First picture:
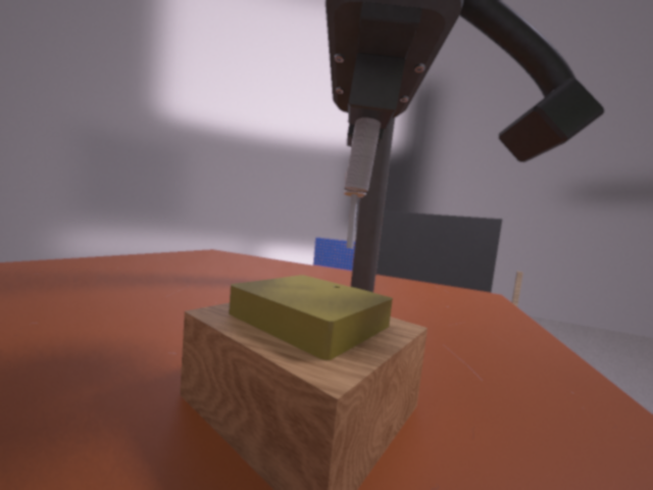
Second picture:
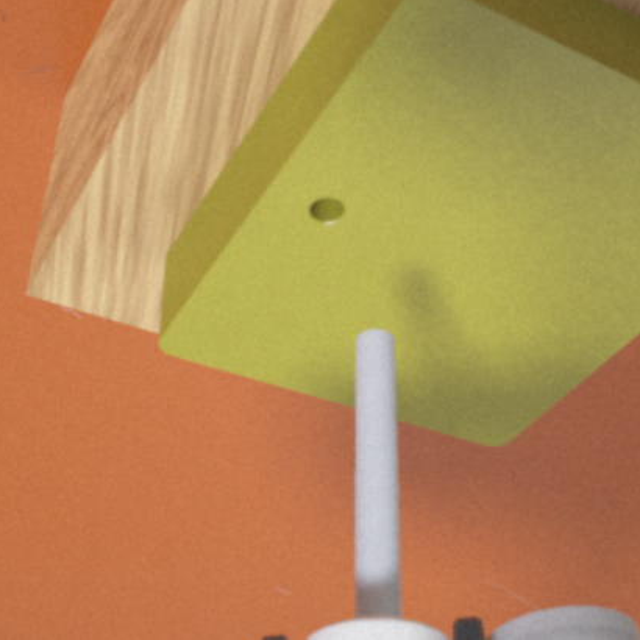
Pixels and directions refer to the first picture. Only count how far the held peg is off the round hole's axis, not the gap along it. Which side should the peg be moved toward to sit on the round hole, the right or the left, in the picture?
left
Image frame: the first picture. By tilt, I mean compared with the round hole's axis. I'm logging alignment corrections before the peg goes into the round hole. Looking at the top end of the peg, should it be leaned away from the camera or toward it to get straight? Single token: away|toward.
toward
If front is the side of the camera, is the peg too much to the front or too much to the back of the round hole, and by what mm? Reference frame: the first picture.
Too much to the front, 4.2 mm.
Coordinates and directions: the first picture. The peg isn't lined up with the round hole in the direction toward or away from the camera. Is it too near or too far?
Too near
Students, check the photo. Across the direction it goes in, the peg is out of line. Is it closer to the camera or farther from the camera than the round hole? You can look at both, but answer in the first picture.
Closer
